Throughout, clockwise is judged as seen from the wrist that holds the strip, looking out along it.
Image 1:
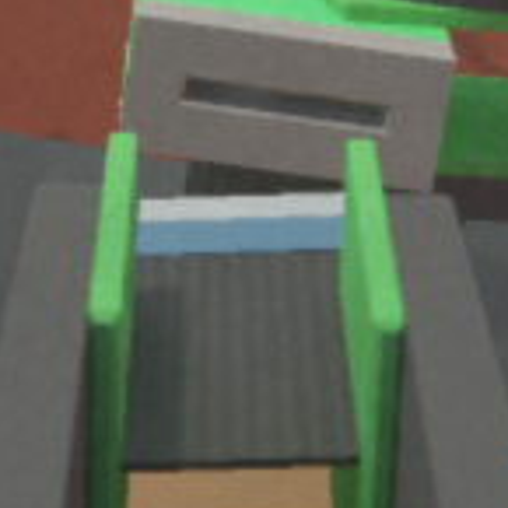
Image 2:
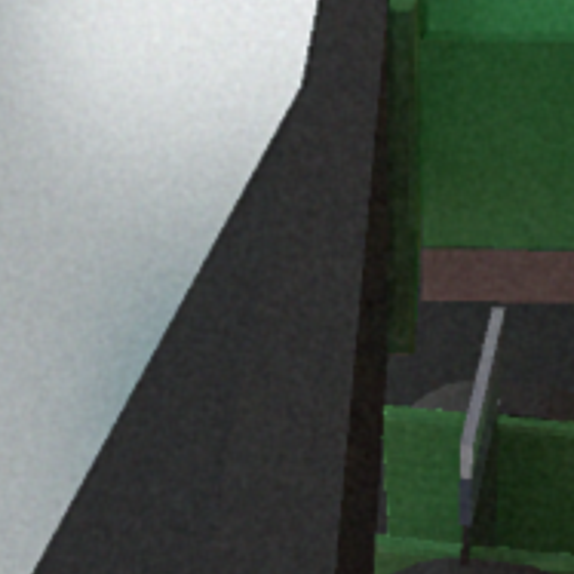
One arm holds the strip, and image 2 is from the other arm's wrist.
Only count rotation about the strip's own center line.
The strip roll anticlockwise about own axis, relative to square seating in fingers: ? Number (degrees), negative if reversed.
3.7
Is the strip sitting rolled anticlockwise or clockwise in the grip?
Anticlockwise
